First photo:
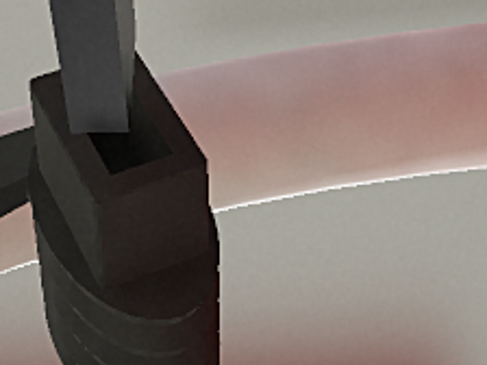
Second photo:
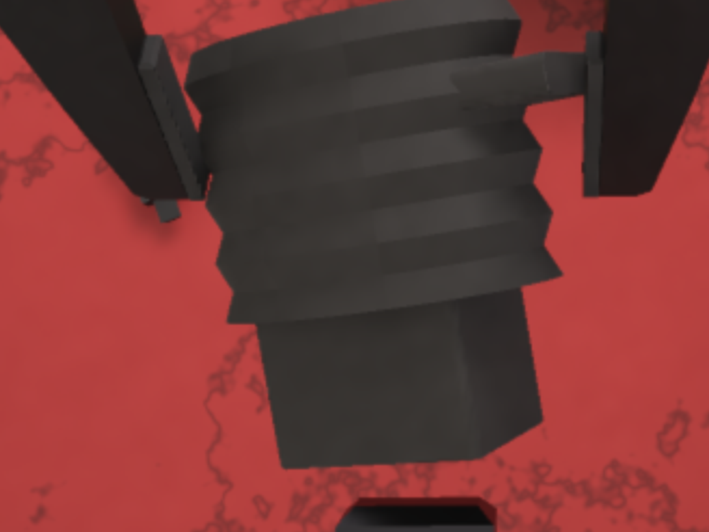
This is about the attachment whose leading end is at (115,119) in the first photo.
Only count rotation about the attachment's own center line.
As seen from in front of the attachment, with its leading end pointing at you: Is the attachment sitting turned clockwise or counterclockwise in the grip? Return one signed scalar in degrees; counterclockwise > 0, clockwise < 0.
+26
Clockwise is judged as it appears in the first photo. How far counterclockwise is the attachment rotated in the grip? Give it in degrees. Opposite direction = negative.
+26
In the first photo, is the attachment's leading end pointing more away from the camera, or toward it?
Toward
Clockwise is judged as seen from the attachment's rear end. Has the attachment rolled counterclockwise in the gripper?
No
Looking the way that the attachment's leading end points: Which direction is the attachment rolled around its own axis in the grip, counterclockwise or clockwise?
Clockwise
